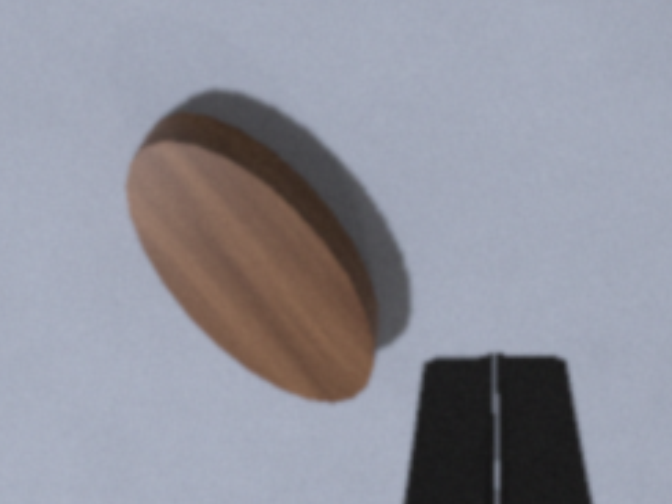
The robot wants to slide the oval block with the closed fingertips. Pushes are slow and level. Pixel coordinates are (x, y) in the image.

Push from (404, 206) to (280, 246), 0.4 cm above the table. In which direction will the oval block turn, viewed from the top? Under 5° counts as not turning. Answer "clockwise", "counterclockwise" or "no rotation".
no rotation
